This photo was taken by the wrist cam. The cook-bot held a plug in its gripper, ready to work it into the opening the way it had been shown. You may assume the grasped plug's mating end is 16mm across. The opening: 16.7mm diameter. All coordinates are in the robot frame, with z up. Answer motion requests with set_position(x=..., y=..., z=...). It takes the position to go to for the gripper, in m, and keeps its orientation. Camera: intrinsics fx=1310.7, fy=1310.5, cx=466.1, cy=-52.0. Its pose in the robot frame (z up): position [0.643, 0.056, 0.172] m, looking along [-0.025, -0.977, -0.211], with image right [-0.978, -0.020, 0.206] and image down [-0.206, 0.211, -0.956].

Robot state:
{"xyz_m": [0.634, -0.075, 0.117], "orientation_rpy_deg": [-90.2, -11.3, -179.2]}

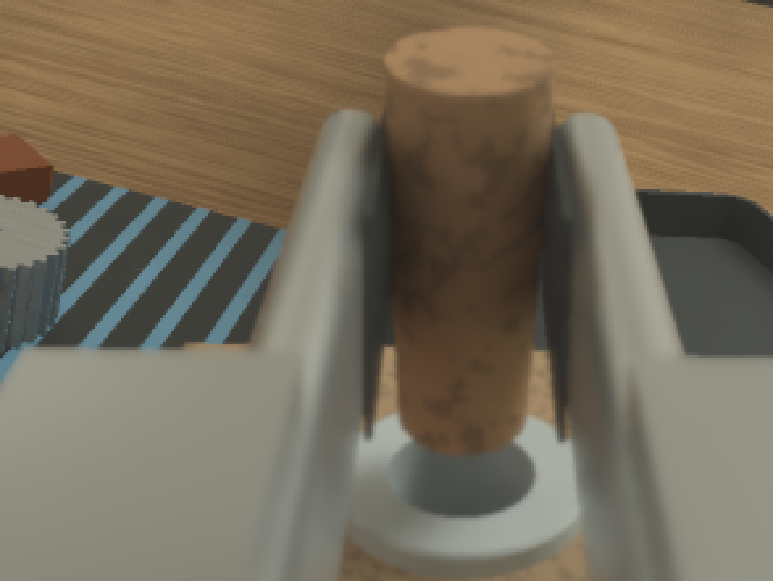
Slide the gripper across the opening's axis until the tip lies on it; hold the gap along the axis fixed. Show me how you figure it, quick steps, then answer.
Now at [0.634, -0.075, 0.117]
Move by [0.000, -0.001, 0.000]
x: 0.634 + 0.000 = 0.634
y: -0.075 - 0.001 = -0.076
z: 0.117 + 0.000 = 0.117
Answer: set_position(x=0.634, y=-0.076, z=0.117)
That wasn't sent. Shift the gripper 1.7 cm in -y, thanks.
set_position(x=0.634, y=-0.092, z=0.117)
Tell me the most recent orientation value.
[-90.2, -11.3, -179.2]
